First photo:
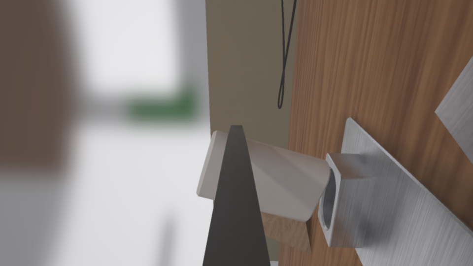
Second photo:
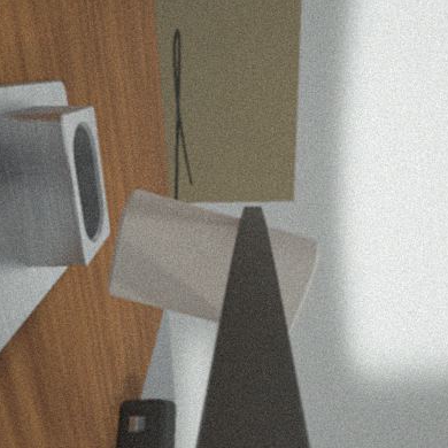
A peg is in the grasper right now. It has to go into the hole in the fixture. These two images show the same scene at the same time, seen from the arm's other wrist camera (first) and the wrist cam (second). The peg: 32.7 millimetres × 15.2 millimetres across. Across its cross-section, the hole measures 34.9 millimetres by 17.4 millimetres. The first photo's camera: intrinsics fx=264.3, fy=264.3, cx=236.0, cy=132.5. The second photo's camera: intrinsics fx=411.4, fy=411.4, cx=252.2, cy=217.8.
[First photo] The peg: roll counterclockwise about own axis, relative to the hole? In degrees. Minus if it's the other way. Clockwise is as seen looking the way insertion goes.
1
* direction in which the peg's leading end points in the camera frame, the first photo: [0.96, 0.26, 0.12]
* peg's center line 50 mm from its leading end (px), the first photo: (213, 165)
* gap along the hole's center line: 11.0 mm
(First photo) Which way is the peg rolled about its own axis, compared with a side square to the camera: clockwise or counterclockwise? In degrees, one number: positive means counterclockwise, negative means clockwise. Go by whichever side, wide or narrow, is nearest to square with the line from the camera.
-29
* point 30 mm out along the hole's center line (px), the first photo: (271, 197)
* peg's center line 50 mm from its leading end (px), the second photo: (287, 287)
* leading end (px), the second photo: (120, 242)
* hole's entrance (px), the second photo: (90, 183)
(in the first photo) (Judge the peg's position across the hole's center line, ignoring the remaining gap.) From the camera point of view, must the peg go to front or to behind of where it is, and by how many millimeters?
To behind, 18.8 mm
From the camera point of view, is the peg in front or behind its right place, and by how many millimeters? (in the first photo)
In front, 18.8 mm
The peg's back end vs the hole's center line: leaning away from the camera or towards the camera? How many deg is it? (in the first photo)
towards, 12 degrees
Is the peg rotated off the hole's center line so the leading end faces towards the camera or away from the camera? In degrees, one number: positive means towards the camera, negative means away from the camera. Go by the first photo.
-12
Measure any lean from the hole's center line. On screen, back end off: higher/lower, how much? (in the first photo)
Higher, 12°
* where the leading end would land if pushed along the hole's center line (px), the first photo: (339, 192)
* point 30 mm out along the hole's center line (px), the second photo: (190, 182)
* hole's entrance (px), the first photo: (327, 199)
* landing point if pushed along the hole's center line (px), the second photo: (81, 243)
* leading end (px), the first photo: (315, 191)
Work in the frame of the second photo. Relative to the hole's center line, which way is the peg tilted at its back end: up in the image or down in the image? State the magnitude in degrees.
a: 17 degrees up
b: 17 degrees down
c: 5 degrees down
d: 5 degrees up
b
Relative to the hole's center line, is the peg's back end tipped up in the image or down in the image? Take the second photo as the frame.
down
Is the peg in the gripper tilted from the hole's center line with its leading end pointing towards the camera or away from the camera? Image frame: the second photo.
towards
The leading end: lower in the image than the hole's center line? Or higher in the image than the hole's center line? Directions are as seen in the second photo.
lower
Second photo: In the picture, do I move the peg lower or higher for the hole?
Move it higher in the picture.
